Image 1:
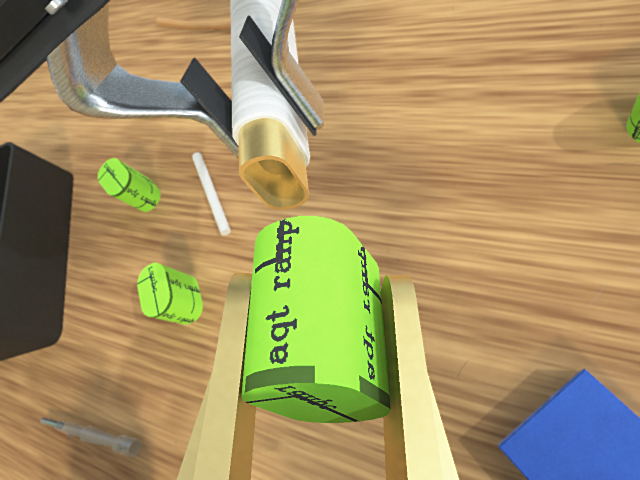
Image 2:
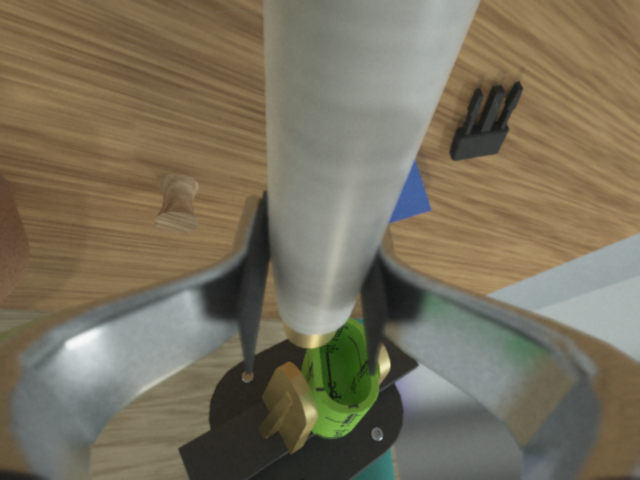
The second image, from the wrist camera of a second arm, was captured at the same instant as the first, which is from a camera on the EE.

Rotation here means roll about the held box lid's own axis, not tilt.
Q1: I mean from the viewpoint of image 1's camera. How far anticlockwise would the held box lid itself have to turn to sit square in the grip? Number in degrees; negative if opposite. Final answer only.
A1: -27
